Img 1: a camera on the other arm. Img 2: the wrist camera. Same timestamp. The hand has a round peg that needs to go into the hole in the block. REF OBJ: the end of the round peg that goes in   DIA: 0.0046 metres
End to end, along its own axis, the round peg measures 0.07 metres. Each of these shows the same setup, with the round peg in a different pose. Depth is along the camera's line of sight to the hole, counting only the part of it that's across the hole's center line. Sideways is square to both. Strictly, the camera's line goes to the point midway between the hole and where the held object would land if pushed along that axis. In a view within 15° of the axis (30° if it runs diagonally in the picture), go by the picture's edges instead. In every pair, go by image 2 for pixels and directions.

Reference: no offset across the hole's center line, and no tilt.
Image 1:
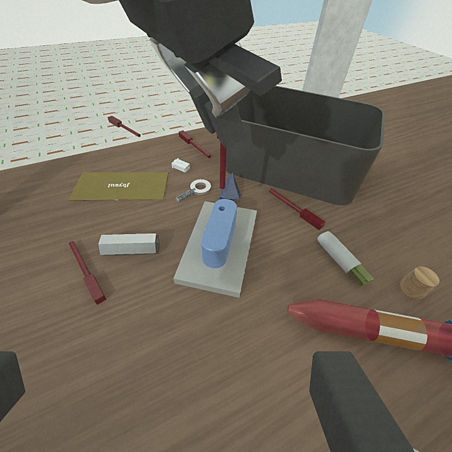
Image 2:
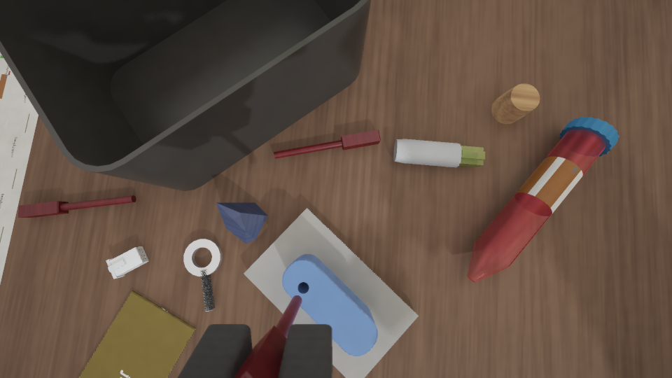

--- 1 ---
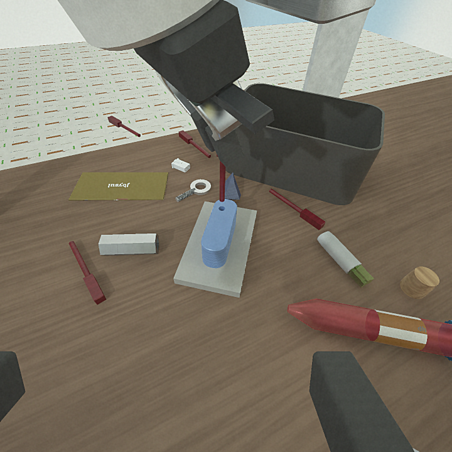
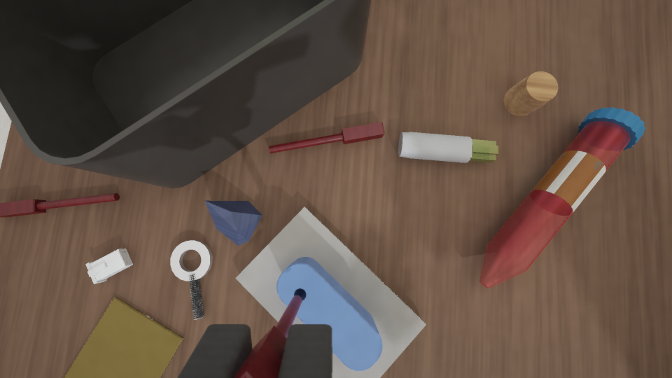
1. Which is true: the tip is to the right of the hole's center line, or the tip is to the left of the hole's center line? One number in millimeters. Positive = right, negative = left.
-0.1

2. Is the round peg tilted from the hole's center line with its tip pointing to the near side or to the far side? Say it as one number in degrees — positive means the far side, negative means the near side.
-0.1
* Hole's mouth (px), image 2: [300, 294]
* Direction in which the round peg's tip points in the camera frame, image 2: [0.00, 0.12, 0.99]
